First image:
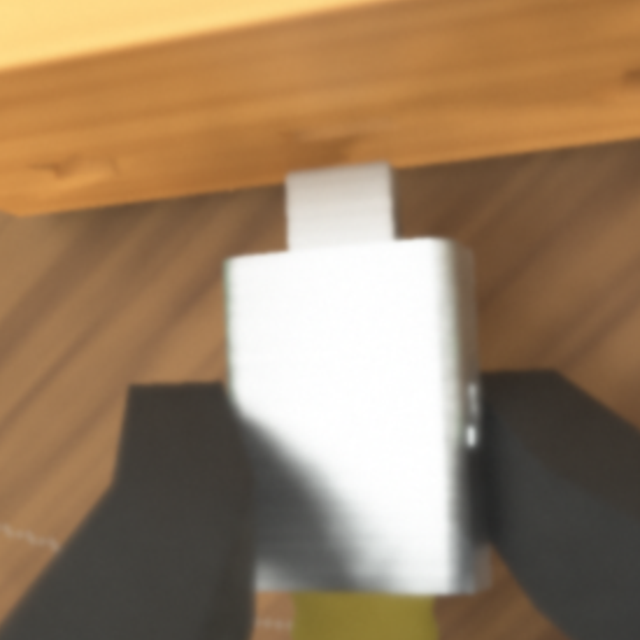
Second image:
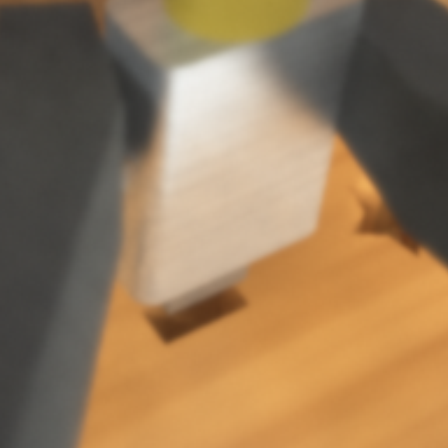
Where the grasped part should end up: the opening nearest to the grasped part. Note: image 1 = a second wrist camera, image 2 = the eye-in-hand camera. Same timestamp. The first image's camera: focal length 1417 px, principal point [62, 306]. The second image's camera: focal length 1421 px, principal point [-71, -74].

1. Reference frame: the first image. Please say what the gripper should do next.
It's lined up and straight, so slide it straight in.

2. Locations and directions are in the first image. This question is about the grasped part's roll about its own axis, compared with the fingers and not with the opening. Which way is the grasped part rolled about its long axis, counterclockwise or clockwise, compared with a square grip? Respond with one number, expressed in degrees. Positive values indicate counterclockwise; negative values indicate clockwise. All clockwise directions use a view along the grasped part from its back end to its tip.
+26
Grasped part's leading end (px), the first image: [342, 170]
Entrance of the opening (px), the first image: [338, 130]
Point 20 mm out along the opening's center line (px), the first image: [352, 379]
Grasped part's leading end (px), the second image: [196, 284]
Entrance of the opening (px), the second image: [194, 308]
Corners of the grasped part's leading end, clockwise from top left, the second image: [148, 288], [222, 255], [243, 280], [169, 314]
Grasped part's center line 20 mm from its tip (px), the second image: [219, 121]
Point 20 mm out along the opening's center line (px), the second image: [214, 150]
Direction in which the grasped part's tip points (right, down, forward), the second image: [0.02, 0.79, 0.61]
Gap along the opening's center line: 3.3 mm
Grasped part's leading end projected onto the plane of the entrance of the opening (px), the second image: [193, 308]
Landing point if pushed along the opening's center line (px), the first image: [340, 130]
